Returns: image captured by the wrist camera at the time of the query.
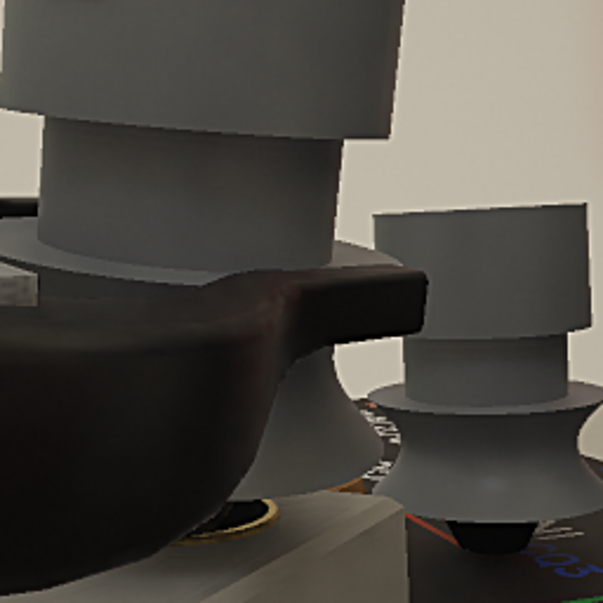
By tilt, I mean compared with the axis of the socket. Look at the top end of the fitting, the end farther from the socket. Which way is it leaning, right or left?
Right

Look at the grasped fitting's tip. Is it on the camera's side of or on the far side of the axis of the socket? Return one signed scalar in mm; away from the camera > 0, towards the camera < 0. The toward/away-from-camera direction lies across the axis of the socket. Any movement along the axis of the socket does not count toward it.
-6.7

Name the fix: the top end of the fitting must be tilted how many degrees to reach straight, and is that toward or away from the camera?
7.5 degrees away from the camera

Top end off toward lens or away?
toward
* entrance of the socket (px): (184,511)
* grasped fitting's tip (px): (162,513)
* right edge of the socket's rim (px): (268,506)
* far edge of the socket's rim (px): (182,491)
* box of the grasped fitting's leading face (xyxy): [103, 491, 221, 537]
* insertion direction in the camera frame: [0.05, 1.00, 0.03]
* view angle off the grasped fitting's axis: 68.0°
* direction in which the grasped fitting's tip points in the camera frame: [-0.08, 0.98, 0.16]
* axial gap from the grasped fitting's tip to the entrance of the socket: 1.7 mm
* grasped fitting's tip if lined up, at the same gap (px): (184,500)
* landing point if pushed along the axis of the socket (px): (163,525)
